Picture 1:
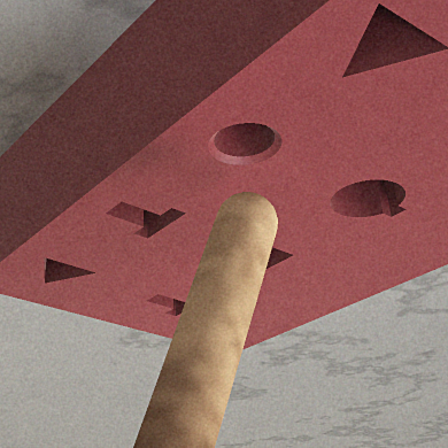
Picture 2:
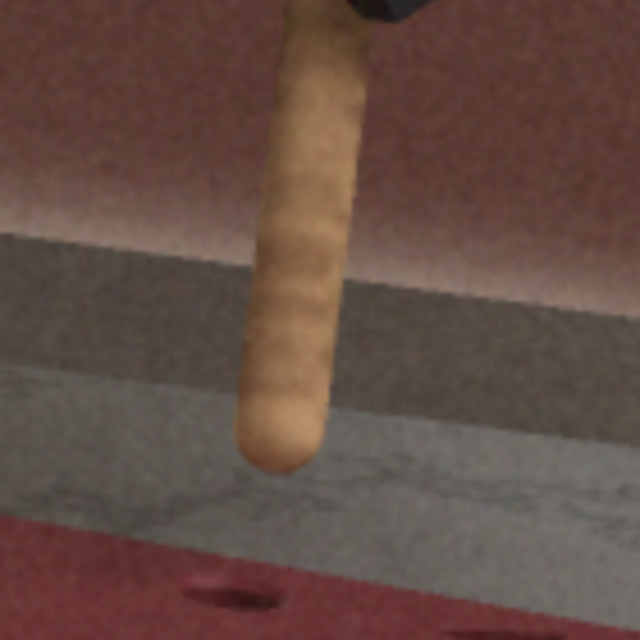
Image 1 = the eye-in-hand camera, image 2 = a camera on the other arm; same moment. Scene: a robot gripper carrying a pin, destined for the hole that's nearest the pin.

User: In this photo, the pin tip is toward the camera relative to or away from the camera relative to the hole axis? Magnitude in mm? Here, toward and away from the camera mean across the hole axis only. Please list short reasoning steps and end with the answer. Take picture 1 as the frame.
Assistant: Picture 1: tip at [253, 200], hole at [244, 144]
Picture 2: tip at [273, 472], hole at [229, 591]
Let g be the gap along the axis, d the offset away from picture 1's camera, and s the offset to the right in picture 1
s ≈ 0.6 mm
In picture 1 it looks 8.1 mm out along the axis: 0.82 g + 0.57 d = 8.1
In picture 2 it looks 2.7 mm across the axis (right is positive): -0.84 d + 0.54 s = 2.7
Solving: g = 11.8 mm, d = -2.8 mm
So: toward, 2.8 mm
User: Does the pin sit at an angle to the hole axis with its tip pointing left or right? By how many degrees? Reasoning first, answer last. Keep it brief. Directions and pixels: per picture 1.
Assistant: Tip at [253, 200]
30 mm back along its center line: [194, 385]
If it were straight, that would be at [274, 412]
The difference has a component of 75.6 px left
At about 8.36 px/mm, that's 75.6 / 8.36 = 9.0 mm
Its tail end leans asin(9.0 / 30) = 17° that way, so its tip points right
So: right, 17°
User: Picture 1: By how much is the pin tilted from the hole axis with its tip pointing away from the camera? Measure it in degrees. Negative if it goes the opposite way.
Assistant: 12
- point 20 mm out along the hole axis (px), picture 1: [255, 261]
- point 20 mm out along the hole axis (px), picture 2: [254, 385]
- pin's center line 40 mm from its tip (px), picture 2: [324, 54]
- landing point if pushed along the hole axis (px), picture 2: [258, 592]
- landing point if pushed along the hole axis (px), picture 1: [247, 133]
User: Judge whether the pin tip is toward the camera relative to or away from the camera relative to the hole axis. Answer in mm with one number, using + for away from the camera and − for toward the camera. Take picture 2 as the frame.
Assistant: 1.1
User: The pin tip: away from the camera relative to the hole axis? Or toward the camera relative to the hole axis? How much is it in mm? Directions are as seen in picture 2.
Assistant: away, 1.1 mm
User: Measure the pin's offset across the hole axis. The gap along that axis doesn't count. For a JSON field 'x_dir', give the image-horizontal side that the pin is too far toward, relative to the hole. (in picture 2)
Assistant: right
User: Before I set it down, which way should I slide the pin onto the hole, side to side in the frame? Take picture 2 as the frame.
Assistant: Left
